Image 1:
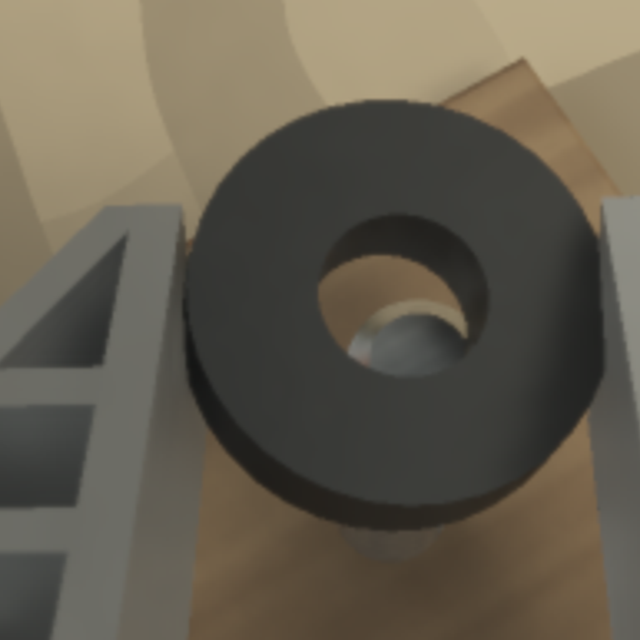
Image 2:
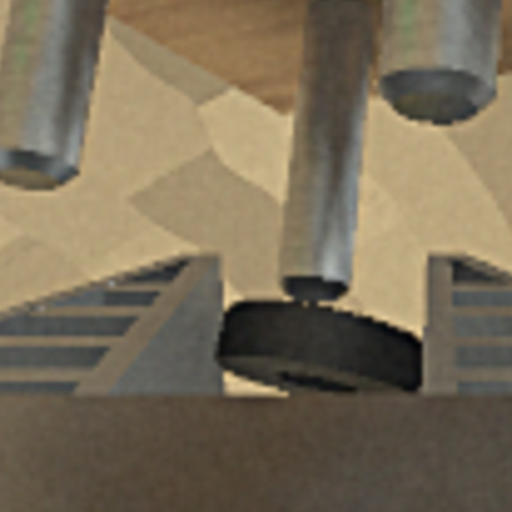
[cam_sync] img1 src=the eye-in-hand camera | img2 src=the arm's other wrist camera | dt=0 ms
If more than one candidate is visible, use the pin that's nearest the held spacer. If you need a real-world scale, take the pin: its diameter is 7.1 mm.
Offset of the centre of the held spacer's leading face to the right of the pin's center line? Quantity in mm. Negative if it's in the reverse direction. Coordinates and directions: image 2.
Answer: 1.8

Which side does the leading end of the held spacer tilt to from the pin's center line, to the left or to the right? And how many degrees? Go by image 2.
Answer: Right, 7°

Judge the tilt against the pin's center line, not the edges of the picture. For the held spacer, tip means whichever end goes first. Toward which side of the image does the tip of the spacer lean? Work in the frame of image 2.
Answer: Right

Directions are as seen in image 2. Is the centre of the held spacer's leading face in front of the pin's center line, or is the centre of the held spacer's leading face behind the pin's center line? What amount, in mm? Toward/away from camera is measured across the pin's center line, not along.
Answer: Behind, 0.4 mm

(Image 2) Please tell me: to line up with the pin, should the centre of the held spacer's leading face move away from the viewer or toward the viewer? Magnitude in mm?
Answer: Toward, 0.4 mm

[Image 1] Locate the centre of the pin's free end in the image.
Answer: (420, 361)

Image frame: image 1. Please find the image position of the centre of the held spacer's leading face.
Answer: (385, 331)

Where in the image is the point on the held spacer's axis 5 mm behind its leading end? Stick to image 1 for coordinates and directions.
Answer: (404, 294)

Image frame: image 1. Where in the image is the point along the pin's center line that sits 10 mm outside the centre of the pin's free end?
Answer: (435, 289)

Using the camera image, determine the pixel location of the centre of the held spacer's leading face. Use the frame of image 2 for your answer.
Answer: (329, 328)

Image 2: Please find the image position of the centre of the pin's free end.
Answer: (312, 297)

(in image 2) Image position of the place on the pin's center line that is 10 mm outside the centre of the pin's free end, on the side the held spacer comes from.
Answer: (300, 407)

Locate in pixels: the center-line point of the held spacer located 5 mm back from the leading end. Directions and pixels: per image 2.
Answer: (317, 382)

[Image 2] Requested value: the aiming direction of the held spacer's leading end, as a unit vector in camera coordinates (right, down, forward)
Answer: [0.18, -0.91, 0.37]

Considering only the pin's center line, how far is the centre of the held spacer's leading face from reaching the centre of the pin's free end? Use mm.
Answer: 2.7 mm

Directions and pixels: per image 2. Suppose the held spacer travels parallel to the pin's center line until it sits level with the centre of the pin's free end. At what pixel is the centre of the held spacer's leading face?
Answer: (331, 299)

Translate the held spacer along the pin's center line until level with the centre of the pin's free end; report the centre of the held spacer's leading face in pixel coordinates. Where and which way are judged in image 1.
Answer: (383, 350)

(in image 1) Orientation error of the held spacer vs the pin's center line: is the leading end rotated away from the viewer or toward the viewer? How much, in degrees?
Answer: Toward, 2°
